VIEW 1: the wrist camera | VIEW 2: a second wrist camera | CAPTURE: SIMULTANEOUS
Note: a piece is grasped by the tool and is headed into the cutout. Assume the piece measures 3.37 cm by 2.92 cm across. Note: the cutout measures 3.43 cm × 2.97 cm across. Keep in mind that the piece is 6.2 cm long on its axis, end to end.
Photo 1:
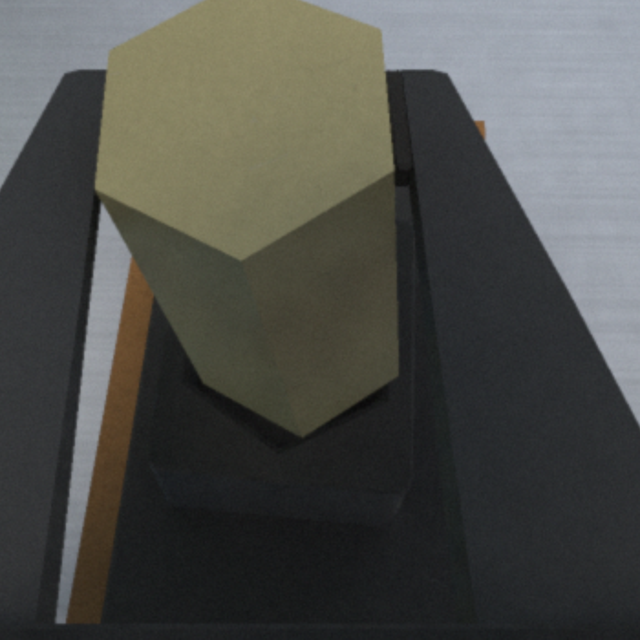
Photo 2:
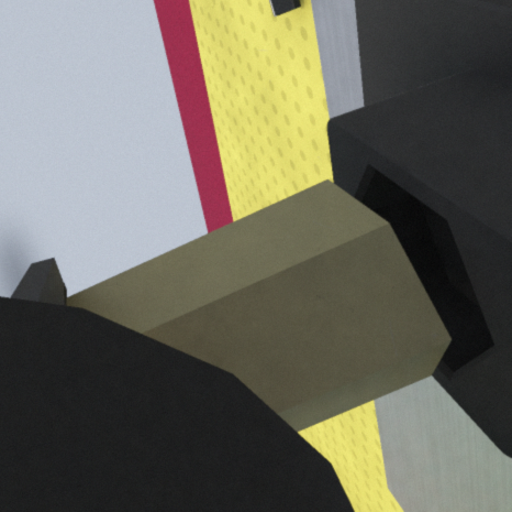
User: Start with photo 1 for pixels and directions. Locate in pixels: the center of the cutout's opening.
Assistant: [288, 335]
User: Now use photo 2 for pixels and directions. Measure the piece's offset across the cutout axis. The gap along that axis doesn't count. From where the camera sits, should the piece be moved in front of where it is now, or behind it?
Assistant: behind
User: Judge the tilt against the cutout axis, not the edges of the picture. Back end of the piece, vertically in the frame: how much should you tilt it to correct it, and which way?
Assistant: 5°, up
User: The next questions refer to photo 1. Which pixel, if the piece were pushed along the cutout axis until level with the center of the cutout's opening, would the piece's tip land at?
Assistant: [298, 336]
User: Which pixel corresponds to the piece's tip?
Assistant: [298, 325]
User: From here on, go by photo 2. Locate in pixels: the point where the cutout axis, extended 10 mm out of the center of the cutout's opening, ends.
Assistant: [348, 292]
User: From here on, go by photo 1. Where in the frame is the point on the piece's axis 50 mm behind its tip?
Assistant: [257, 165]
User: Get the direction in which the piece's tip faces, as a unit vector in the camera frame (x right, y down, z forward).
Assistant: [0.13, 0.55, 0.82]
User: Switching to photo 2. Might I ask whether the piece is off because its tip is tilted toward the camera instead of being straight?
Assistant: Yes
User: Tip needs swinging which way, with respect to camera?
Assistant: Away from the camera.
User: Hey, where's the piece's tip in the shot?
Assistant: [378, 274]
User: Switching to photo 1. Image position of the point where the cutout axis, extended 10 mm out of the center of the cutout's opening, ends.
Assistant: [289, 312]
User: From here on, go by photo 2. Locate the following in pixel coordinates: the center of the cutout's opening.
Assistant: [408, 271]
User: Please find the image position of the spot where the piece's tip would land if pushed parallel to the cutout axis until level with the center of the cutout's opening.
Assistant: [408, 264]
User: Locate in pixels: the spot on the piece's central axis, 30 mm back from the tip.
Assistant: [204, 351]
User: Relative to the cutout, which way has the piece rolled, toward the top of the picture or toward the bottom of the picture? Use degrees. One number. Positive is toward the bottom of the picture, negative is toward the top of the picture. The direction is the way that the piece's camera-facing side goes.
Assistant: -6
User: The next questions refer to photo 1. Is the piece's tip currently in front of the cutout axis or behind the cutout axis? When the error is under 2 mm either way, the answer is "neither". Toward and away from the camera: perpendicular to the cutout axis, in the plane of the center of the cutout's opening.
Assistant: neither
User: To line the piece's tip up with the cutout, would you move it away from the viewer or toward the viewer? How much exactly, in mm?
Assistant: away, 0.1 mm
